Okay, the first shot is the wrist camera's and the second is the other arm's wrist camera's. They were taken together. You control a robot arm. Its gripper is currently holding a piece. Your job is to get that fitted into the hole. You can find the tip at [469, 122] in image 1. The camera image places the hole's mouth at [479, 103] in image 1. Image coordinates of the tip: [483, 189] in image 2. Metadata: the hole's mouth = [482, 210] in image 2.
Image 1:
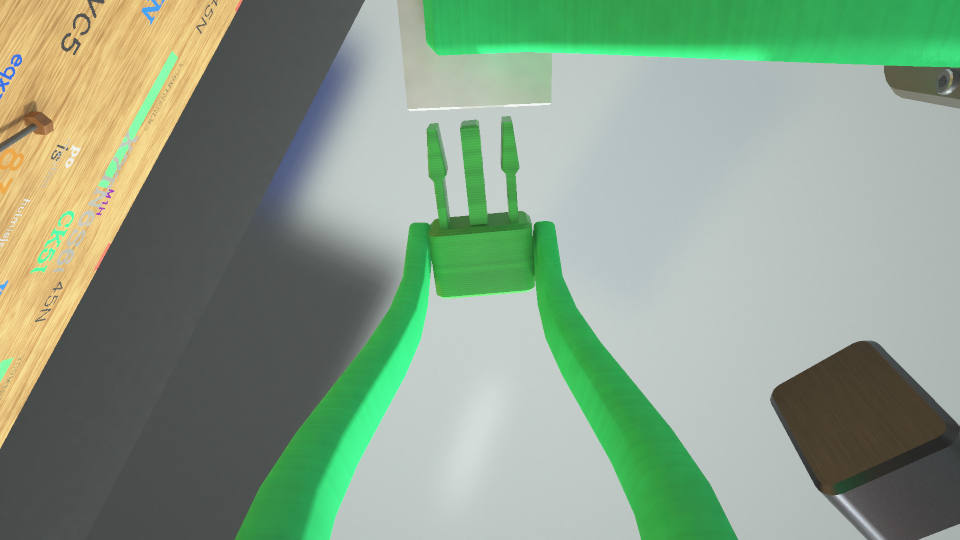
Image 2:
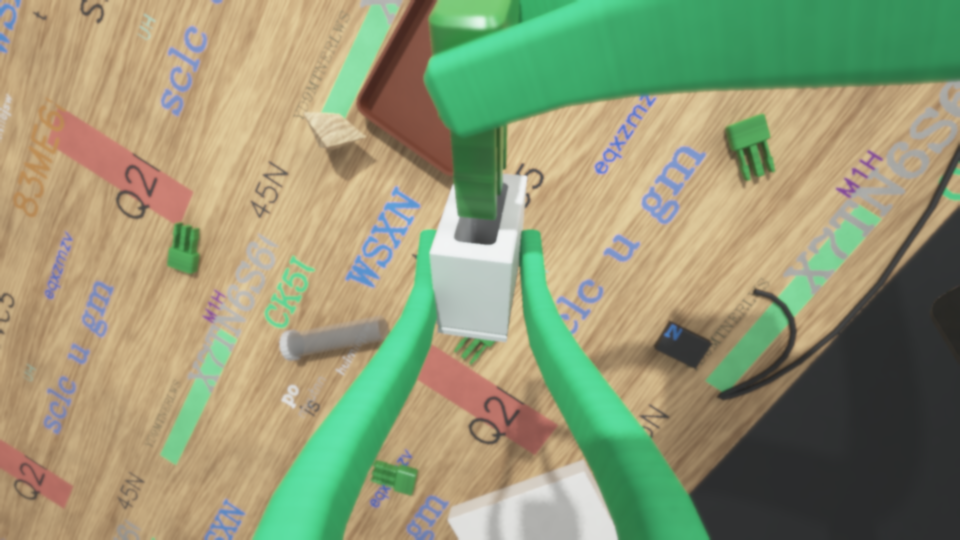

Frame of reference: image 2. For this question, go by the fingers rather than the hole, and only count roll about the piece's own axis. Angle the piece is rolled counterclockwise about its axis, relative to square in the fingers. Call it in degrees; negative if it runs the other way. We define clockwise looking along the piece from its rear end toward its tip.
0
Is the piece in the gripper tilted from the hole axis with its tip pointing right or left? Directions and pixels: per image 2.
right
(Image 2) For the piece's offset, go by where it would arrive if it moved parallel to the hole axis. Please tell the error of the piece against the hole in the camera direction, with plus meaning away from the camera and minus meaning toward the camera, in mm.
+2 mm
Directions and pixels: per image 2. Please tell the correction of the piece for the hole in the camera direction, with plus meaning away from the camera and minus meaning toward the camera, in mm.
-2 mm
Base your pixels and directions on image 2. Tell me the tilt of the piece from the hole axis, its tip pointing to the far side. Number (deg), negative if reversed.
3
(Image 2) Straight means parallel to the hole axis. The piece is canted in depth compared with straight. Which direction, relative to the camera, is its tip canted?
Away from the camera
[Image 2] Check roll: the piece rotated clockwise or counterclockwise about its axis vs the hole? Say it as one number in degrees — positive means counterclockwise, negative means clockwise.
0
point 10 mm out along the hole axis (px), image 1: [481, 151]
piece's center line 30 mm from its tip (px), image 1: [482, 252]
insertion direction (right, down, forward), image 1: [-0.04, -0.91, -0.41]
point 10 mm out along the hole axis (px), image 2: [482, 170]
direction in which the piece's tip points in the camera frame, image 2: [0.03, 0.66, 0.75]
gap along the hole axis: 4 mm
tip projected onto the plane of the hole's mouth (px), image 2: [483, 203]
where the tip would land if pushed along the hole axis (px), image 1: [468, 103]
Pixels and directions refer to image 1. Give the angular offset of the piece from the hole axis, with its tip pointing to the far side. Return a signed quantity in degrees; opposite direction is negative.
-1
